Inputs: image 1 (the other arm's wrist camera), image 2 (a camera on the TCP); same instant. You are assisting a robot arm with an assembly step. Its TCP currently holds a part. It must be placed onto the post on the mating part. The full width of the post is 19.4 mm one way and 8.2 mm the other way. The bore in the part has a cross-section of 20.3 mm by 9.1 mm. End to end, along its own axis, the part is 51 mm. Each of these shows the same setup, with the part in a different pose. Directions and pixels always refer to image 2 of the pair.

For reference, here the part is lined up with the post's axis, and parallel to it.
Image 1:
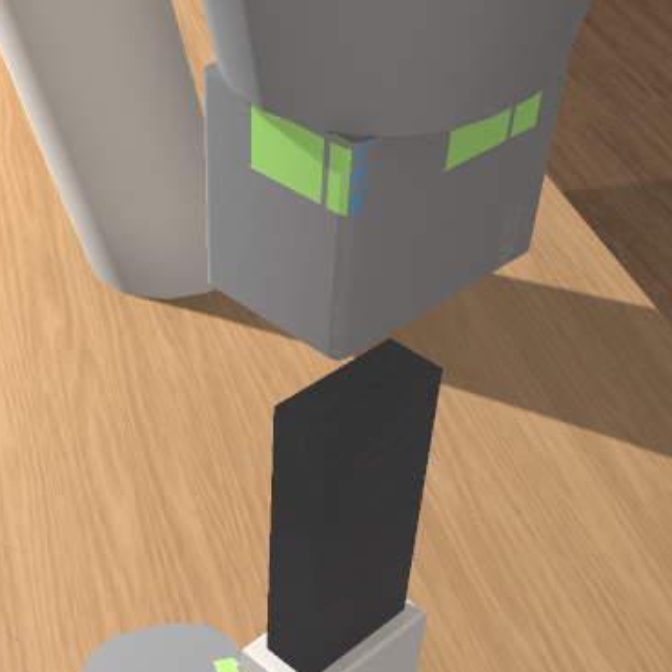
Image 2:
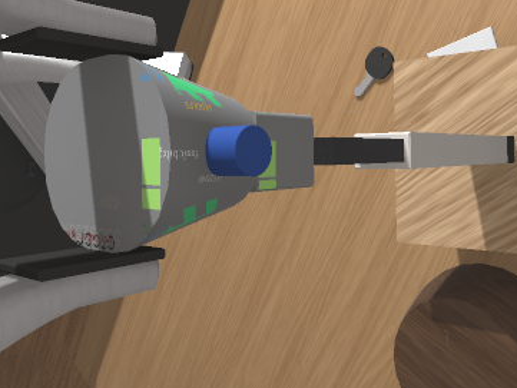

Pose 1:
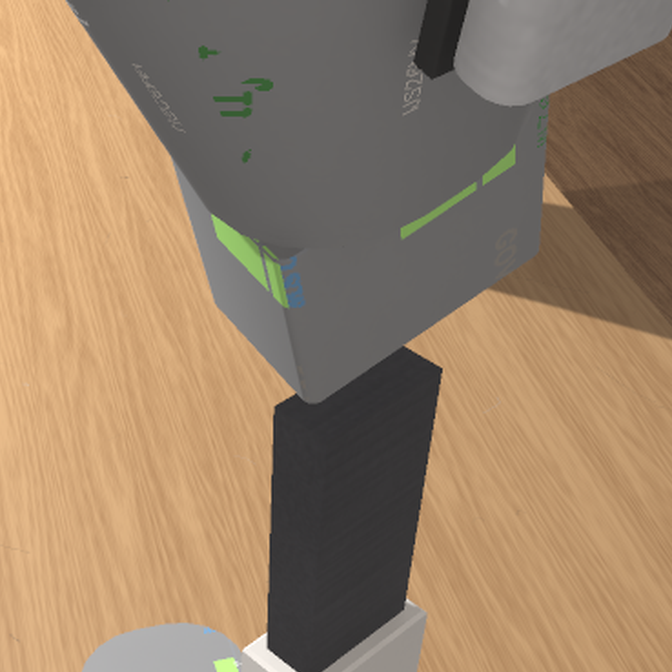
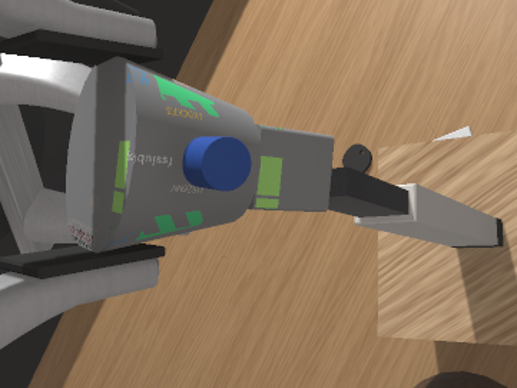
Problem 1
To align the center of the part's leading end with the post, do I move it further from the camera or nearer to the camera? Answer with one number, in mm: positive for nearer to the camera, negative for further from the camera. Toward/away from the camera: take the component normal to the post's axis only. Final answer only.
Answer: -1.4
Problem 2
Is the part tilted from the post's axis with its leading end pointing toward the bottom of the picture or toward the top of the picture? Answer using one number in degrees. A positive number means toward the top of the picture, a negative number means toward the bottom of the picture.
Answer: 11
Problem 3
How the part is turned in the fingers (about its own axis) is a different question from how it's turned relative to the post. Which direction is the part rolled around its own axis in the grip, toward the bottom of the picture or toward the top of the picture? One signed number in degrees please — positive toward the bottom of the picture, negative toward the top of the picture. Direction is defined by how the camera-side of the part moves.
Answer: 2
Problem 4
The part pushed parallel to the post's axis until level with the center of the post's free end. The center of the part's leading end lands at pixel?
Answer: (323, 179)
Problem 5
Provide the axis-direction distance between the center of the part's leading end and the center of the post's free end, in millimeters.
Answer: 12.9 mm

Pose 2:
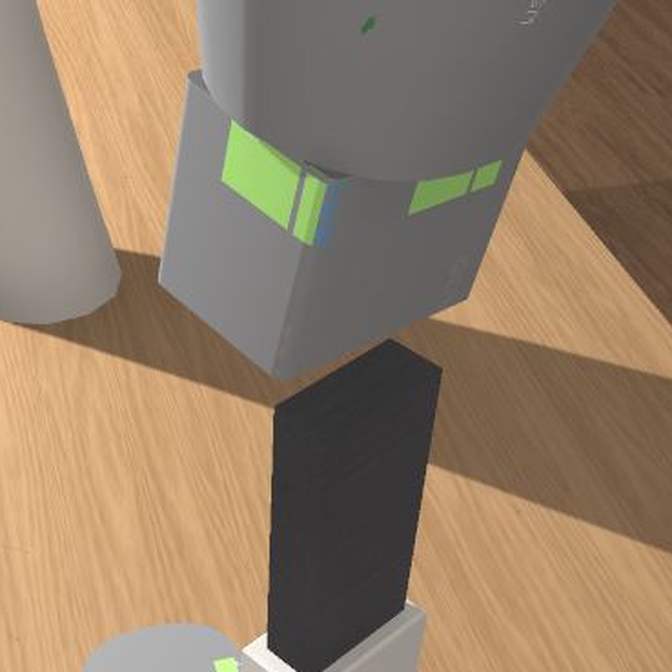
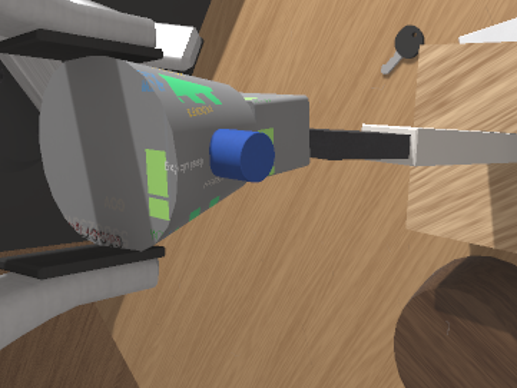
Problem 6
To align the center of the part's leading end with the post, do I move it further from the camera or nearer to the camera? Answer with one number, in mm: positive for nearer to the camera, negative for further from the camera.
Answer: 3.5
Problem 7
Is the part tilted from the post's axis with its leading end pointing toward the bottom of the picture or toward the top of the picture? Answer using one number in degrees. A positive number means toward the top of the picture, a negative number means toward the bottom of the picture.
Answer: 8
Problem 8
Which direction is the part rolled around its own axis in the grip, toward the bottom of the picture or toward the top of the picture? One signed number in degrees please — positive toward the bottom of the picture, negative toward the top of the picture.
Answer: 6
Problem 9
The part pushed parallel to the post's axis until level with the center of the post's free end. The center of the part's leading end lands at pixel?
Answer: (297, 128)
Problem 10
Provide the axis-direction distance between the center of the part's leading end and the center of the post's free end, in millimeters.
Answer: 12.2 mm

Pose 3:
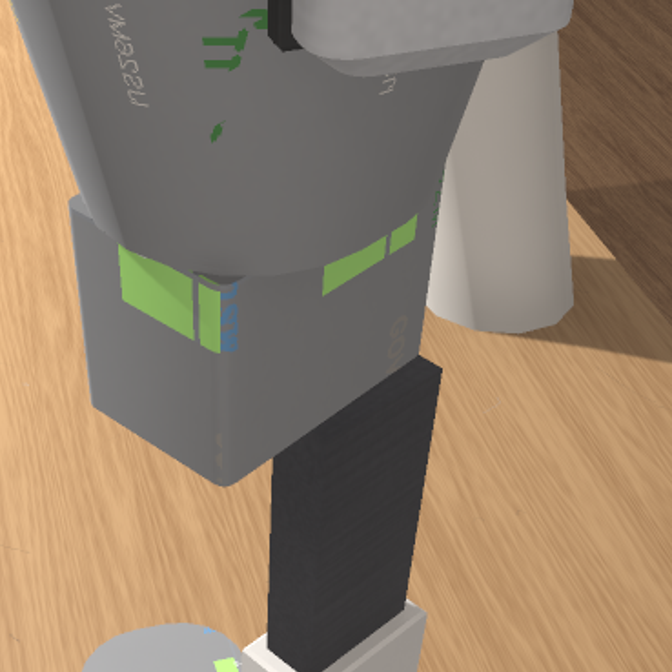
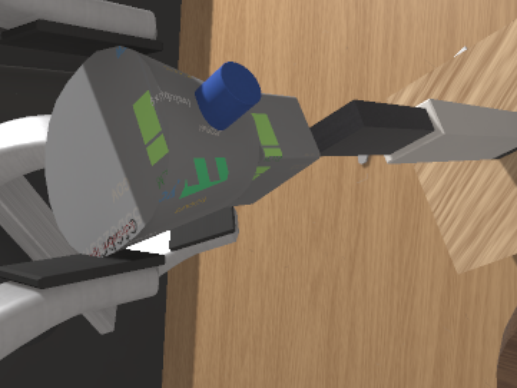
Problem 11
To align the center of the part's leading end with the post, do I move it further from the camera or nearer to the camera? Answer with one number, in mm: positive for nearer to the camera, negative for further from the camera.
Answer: 14.4
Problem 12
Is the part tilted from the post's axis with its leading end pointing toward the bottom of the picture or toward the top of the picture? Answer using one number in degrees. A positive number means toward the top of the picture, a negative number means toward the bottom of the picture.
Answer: 0
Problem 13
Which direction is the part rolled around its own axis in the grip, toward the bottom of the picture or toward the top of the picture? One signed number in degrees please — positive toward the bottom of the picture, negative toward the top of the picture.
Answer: -27
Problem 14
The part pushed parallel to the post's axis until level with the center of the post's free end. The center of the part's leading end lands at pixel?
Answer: (294, 152)
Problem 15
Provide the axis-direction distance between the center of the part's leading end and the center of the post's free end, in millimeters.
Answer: 9.1 mm
